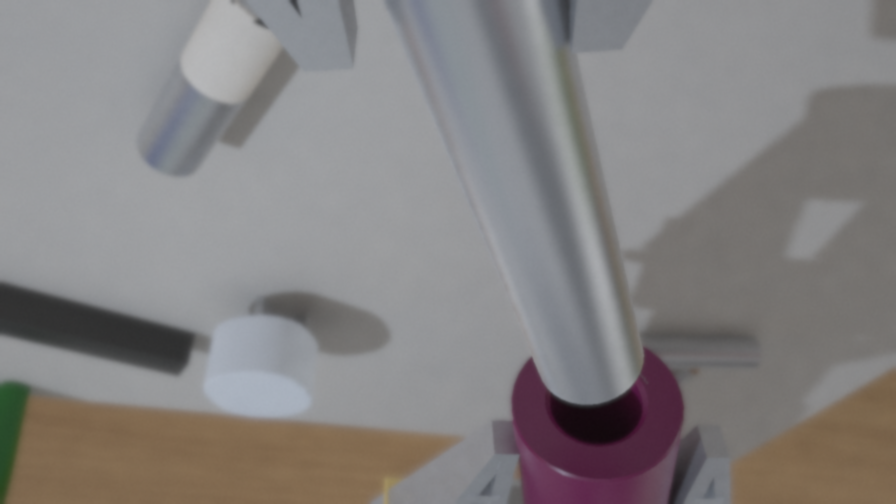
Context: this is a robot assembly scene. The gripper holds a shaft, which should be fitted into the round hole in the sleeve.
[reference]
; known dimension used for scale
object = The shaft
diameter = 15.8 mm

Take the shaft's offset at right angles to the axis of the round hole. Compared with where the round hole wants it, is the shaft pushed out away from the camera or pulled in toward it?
Pulled in

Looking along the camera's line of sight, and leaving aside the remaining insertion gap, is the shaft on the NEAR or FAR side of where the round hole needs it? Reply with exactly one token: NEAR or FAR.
NEAR

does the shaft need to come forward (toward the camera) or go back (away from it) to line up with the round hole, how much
back, 5.6 mm

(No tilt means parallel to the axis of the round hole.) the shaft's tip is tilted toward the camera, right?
no

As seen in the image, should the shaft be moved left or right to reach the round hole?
Right

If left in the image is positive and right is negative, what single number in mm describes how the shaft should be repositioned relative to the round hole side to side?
-1.1 mm

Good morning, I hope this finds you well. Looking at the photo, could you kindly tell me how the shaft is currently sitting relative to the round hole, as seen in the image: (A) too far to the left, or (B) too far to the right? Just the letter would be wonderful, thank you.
A

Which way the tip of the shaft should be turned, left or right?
It should be turned to the left.

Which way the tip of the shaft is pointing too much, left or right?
It points too much to the right.
